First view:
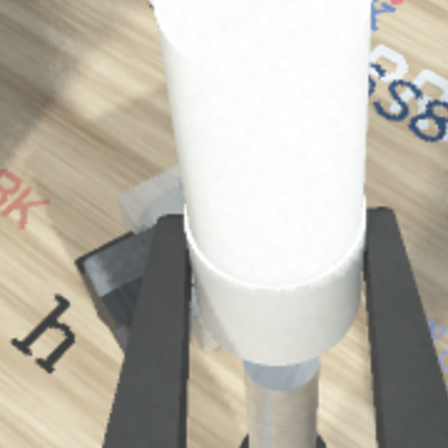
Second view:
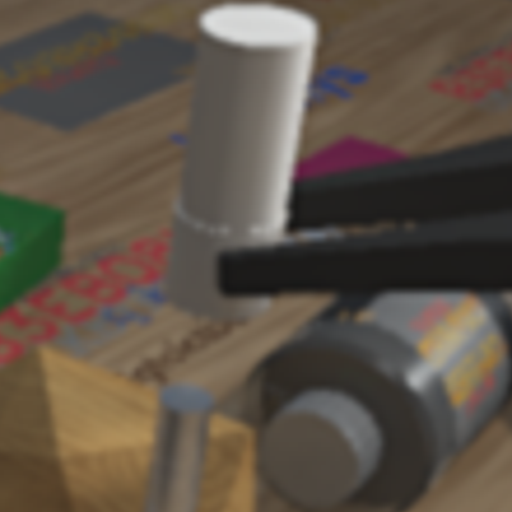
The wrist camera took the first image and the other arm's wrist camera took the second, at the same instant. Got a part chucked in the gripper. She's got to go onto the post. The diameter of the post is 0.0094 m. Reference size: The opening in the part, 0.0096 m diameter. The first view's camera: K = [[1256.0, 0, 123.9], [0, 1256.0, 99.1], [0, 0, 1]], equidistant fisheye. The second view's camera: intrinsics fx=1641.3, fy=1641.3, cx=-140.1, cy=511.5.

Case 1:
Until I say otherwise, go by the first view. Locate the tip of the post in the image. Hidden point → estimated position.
(281, 356)
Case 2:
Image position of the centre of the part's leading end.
(278, 293)
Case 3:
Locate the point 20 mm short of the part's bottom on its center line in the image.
(273, 186)
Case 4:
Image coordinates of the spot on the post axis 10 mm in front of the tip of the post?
(280, 316)
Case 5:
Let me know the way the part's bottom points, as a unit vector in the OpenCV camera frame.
[0.13, 0.62, 0.77]
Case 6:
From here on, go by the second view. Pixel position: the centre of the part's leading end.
(216, 297)
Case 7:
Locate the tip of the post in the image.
(186, 397)
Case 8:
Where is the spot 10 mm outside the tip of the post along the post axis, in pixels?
(193, 347)
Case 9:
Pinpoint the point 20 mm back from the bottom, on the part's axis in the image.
(233, 185)
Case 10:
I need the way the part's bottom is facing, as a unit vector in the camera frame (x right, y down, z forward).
[-0.01, 0.81, 0.59]
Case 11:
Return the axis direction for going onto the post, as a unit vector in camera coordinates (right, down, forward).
[-0.01, 0.81, 0.58]
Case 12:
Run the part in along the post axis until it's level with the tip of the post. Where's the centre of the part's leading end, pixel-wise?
(201, 399)
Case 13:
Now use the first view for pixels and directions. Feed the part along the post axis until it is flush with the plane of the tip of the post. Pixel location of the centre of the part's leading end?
(280, 375)
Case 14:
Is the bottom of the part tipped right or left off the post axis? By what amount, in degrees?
1° right
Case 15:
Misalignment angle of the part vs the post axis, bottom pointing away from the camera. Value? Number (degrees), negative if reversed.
0
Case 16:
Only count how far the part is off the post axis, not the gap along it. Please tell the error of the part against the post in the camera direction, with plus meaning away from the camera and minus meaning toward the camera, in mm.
-3 mm
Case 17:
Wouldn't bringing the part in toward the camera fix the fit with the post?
No
